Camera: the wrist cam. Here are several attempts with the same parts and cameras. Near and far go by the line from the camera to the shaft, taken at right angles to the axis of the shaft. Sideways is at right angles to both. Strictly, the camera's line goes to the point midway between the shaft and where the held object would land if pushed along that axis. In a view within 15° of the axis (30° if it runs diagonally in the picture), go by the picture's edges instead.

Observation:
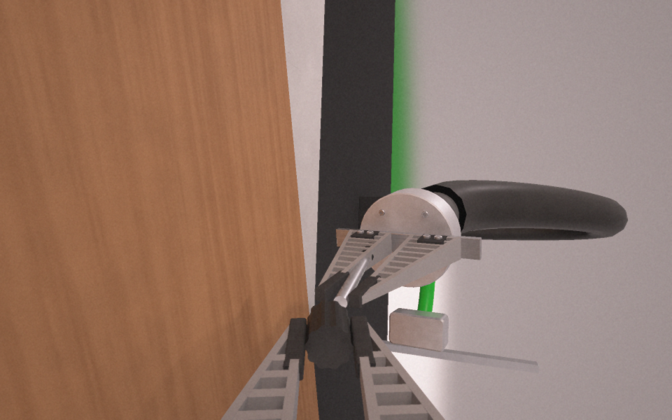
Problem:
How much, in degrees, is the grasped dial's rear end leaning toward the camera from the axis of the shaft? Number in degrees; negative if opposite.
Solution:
+9
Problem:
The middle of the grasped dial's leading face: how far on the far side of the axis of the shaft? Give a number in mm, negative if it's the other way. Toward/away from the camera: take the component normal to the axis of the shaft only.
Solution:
-2
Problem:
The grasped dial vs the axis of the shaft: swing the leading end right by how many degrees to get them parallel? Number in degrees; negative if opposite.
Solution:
+14
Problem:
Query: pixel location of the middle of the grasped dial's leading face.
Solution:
(328, 319)
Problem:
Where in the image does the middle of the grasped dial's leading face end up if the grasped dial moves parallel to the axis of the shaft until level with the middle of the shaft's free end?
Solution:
(340, 298)

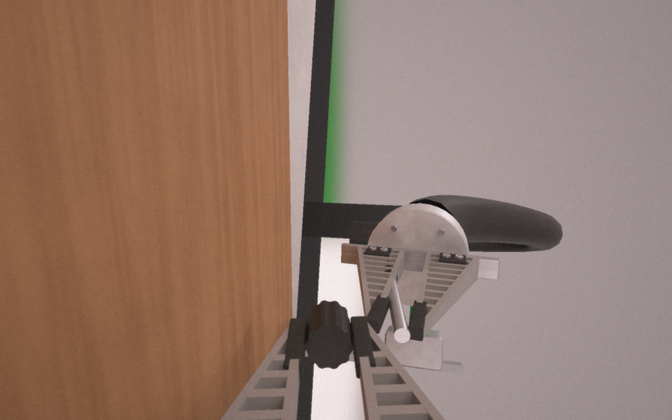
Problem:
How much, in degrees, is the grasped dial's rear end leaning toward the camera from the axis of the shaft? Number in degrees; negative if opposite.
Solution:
0
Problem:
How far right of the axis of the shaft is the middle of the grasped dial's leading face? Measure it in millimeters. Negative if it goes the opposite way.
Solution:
-32
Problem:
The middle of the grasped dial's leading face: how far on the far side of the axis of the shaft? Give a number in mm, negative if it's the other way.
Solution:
-9
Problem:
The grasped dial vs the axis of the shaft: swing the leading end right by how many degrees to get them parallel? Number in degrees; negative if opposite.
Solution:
+6
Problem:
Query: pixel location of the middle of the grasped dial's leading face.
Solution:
(328, 319)
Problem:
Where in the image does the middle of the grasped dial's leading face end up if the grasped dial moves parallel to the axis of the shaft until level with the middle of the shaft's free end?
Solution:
(329, 316)

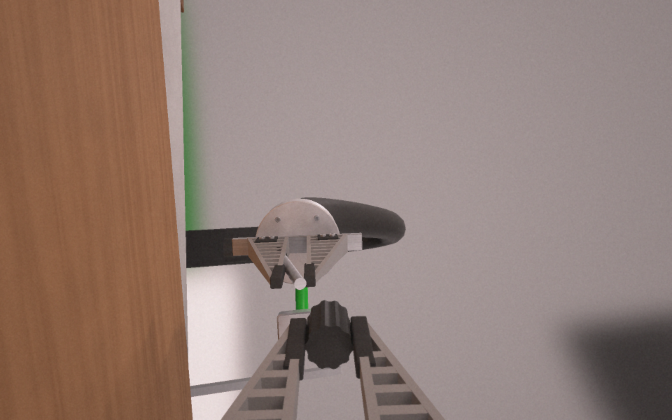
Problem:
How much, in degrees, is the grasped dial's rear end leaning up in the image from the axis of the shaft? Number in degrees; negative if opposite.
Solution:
-4
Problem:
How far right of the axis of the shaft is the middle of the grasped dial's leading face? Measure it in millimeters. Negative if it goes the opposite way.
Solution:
+1
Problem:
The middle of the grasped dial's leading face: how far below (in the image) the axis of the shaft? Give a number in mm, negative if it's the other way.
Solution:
0
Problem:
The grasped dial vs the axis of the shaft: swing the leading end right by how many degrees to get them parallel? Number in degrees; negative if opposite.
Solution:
-16
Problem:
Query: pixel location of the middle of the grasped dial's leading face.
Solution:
(328, 319)
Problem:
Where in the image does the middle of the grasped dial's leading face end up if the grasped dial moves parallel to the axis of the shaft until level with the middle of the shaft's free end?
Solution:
(302, 283)

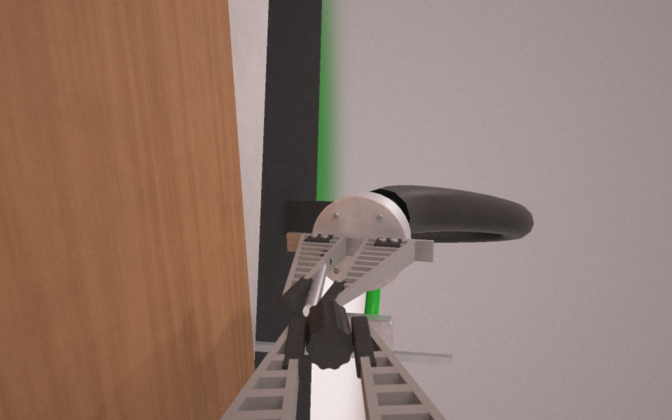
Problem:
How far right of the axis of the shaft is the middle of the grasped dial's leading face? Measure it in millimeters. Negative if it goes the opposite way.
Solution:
+8
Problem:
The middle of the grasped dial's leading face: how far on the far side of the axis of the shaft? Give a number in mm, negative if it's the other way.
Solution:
-3
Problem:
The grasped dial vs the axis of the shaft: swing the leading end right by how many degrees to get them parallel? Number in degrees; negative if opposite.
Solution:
+8
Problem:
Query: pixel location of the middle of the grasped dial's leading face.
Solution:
(326, 319)
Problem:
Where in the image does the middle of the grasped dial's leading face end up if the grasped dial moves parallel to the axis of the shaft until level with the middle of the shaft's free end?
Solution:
(328, 309)

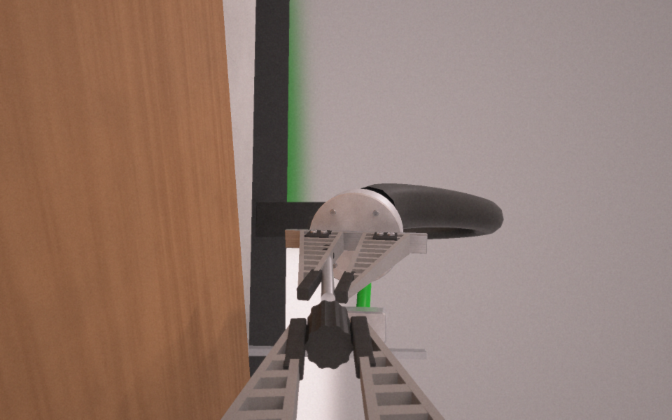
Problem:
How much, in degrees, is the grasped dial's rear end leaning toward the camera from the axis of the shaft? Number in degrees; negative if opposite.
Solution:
0
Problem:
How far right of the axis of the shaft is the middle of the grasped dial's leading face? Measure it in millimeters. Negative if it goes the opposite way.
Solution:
0
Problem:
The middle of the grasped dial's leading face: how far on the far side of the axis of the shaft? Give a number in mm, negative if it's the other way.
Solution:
0
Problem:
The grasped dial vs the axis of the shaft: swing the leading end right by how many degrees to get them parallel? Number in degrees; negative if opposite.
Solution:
0
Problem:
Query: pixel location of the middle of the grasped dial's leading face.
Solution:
(328, 319)
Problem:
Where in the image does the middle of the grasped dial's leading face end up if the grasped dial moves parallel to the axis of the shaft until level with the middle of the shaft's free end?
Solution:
(328, 299)

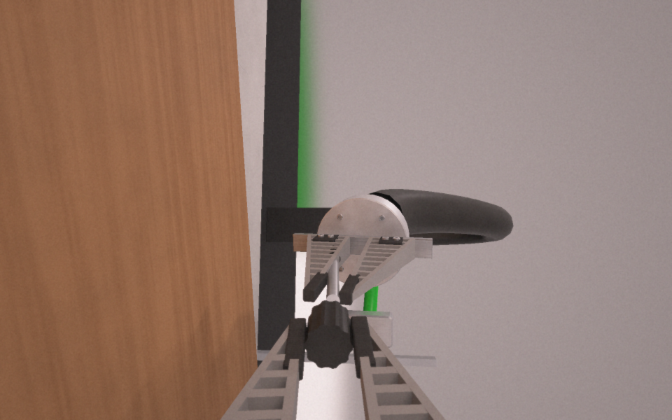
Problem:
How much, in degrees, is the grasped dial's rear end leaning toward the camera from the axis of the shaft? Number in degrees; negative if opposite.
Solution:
0
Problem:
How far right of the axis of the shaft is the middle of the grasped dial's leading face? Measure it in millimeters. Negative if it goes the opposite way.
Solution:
-1
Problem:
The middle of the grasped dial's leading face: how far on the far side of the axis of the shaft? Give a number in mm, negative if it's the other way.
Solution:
-3
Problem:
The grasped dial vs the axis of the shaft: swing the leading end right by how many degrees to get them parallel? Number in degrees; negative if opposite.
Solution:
0
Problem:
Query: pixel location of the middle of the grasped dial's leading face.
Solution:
(329, 319)
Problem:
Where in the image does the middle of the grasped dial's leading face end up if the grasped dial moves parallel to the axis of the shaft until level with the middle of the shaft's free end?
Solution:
(330, 295)

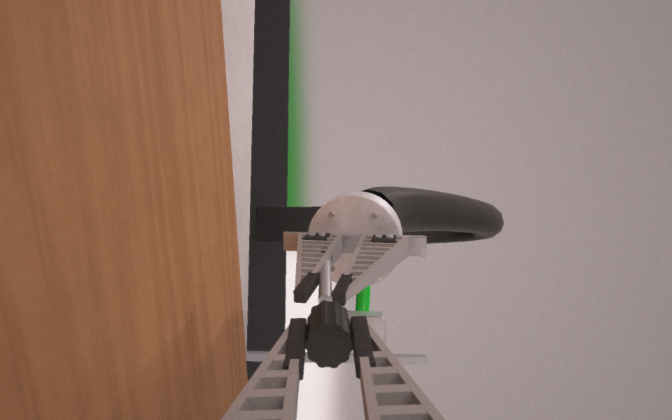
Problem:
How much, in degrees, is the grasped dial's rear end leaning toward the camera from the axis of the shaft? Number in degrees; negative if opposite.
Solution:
+1
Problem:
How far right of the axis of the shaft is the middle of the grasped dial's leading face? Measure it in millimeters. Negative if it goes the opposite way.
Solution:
+1
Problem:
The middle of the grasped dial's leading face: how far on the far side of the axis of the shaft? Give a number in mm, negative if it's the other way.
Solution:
+1
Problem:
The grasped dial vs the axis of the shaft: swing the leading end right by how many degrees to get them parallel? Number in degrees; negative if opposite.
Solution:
0
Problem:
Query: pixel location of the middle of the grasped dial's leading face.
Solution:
(328, 319)
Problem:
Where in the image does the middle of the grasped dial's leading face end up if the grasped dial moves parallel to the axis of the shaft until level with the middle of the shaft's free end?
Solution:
(328, 302)

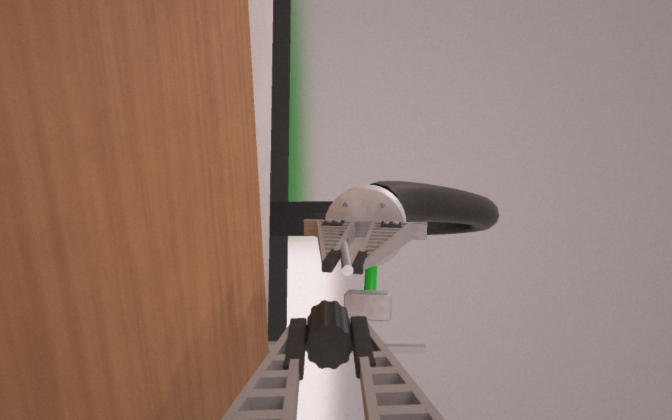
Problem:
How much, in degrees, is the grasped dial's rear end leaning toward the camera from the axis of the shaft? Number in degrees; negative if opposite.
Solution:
0
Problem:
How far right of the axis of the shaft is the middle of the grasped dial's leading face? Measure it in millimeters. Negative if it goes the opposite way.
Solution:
-12
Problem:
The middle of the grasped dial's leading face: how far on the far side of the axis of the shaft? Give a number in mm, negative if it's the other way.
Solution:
-2
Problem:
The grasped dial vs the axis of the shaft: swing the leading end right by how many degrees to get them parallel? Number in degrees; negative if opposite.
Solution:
0
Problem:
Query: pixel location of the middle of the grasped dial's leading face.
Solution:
(328, 319)
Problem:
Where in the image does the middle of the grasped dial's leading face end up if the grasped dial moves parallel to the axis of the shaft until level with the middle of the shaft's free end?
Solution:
(327, 268)
